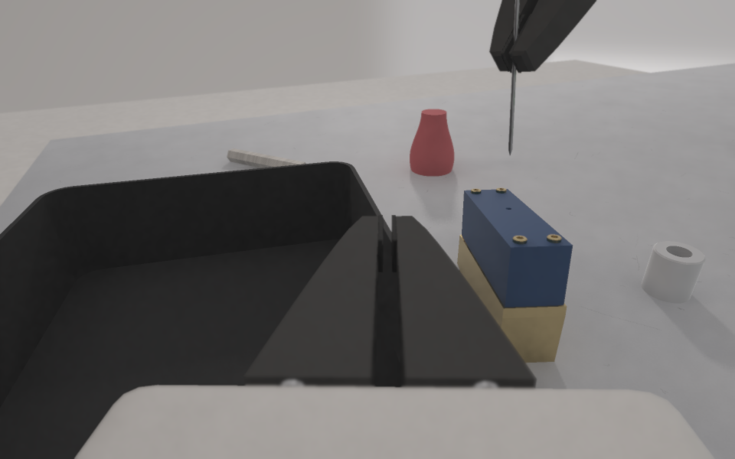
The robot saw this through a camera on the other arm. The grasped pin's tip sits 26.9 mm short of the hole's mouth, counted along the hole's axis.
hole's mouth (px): (508,208)
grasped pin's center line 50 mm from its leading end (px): (515,44)
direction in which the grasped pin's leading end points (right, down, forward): [0.05, 0.95, 0.30]
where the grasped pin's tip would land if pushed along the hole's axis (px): (505,208)
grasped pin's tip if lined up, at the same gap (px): (513,155)

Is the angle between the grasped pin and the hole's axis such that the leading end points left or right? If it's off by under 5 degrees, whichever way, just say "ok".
ok

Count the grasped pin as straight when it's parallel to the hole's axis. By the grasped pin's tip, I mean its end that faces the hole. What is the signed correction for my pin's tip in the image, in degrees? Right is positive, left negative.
-2.3°

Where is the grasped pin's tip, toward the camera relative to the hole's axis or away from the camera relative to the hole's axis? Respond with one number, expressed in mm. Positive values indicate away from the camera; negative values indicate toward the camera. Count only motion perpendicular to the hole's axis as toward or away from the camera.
-1

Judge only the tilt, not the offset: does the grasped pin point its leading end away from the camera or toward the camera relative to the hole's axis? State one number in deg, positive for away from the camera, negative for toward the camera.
-2.8

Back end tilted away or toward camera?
away
